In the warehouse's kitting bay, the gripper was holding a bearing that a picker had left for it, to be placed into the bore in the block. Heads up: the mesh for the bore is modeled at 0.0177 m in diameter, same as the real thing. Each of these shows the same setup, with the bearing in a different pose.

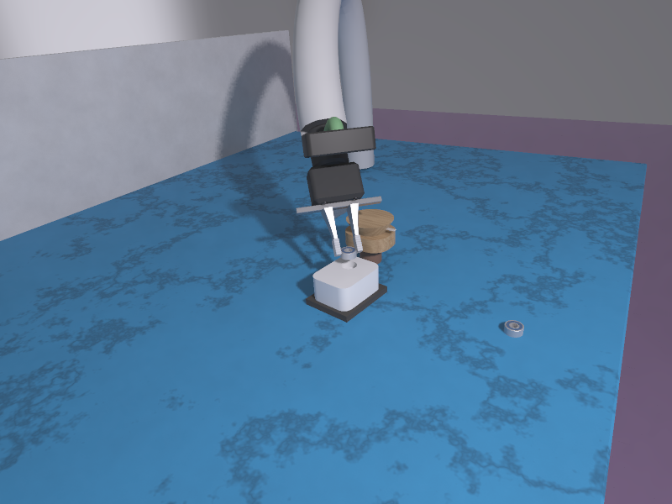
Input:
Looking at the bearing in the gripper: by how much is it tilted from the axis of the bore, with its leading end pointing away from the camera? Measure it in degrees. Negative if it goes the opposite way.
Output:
0

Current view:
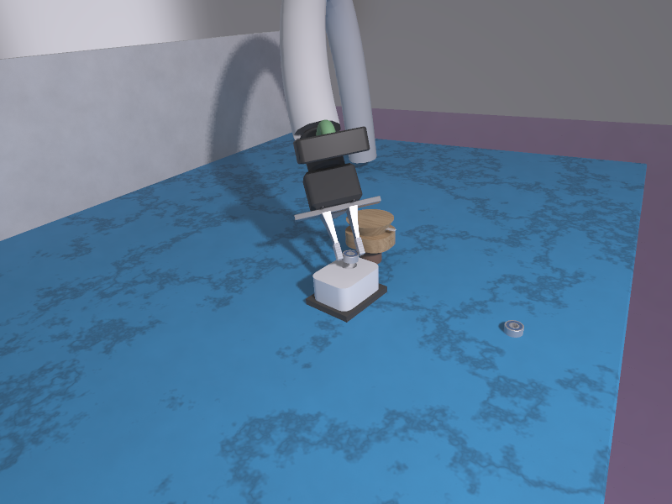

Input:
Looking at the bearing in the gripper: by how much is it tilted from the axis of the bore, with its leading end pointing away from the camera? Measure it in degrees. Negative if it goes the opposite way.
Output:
-2

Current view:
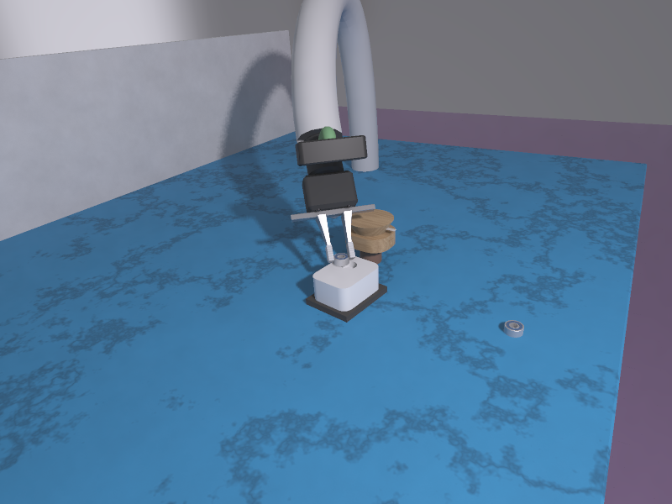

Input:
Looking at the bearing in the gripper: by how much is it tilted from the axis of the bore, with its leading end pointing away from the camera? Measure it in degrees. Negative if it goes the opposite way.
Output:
-2

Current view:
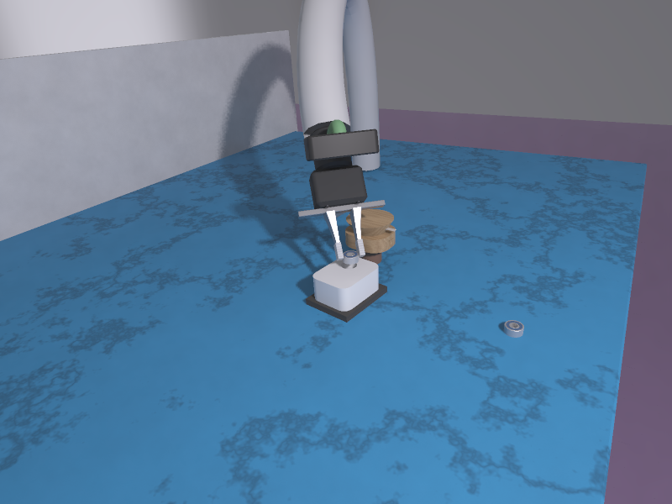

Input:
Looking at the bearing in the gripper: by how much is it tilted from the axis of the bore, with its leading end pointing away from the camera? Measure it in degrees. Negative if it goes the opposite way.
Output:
0

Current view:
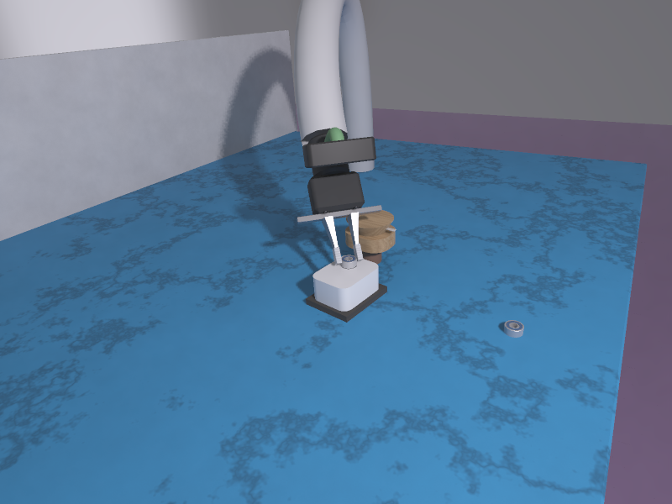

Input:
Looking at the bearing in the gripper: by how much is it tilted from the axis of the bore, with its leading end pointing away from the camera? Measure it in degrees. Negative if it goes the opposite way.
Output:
0

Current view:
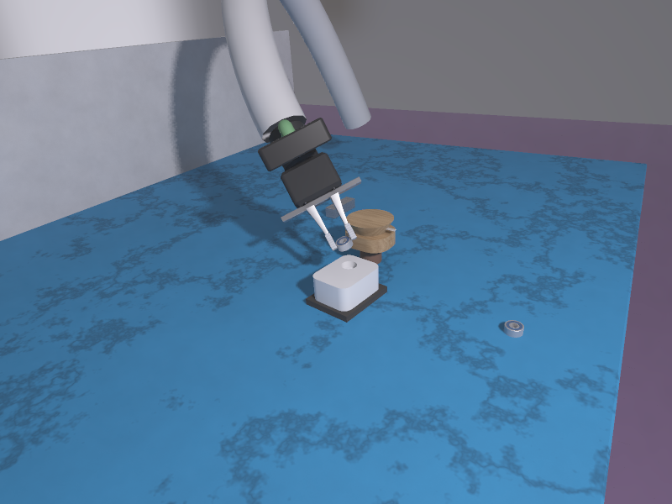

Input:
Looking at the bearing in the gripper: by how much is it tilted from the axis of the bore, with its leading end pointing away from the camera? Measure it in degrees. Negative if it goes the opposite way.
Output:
8

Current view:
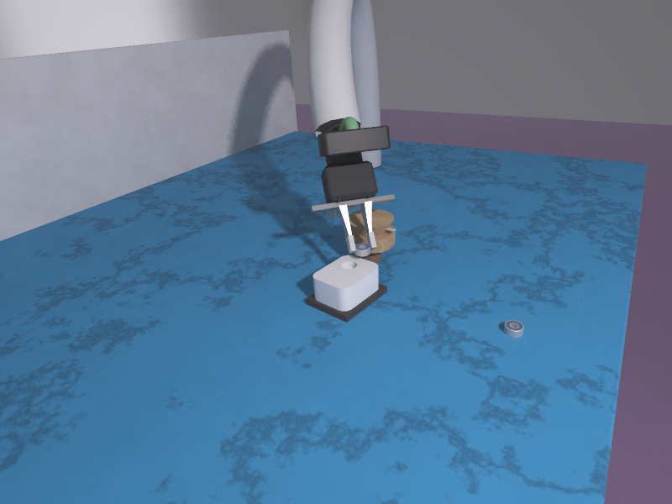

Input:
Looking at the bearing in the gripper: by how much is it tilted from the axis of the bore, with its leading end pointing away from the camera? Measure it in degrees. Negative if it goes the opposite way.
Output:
0

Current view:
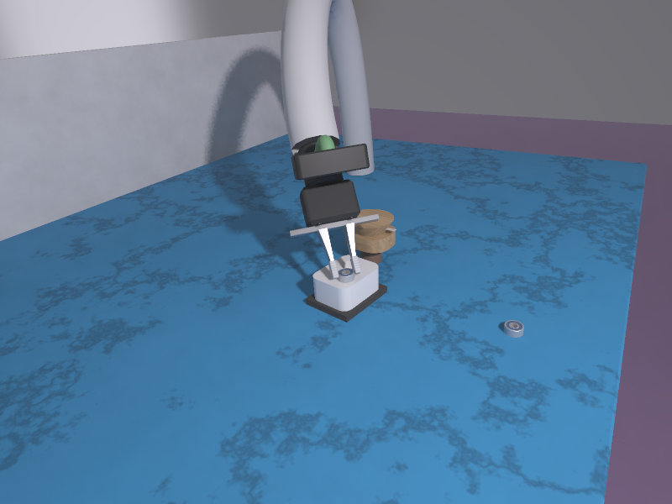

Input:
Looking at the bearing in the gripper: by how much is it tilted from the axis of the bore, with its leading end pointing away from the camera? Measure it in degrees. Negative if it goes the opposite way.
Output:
1
